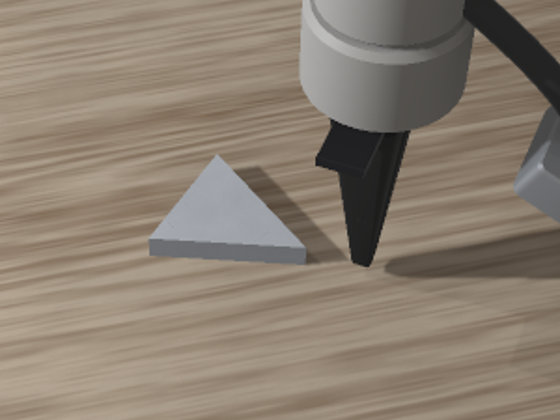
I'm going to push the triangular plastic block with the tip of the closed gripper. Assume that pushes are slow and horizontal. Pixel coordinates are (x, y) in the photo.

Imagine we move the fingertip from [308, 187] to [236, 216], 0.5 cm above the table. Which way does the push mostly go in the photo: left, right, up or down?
left

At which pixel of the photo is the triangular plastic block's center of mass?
[223, 221]

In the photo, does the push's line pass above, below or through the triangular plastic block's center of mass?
Through it

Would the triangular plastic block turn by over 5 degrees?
No
